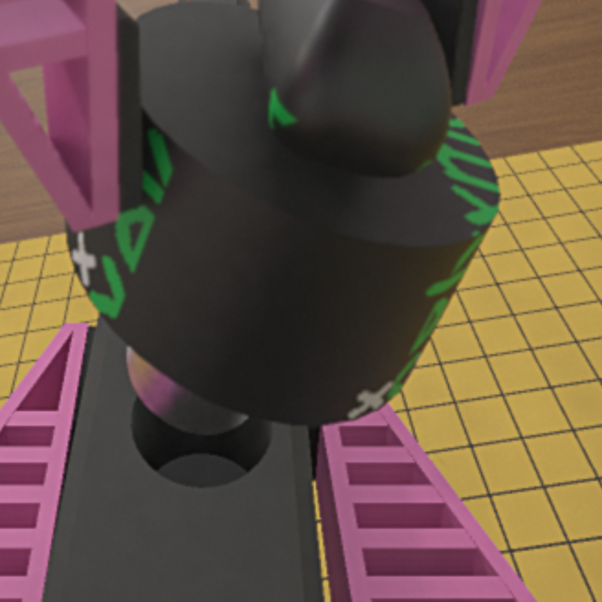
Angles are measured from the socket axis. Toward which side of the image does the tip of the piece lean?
Left
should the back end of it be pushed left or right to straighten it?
left
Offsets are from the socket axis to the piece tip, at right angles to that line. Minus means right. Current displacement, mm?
1.2 mm
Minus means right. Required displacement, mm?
-1.2 mm
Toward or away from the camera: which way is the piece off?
Toward the camera
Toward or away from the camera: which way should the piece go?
Away from the camera
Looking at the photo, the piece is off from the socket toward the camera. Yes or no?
Yes
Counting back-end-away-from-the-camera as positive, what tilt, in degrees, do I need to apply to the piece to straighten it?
-2 degrees
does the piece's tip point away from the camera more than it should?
no
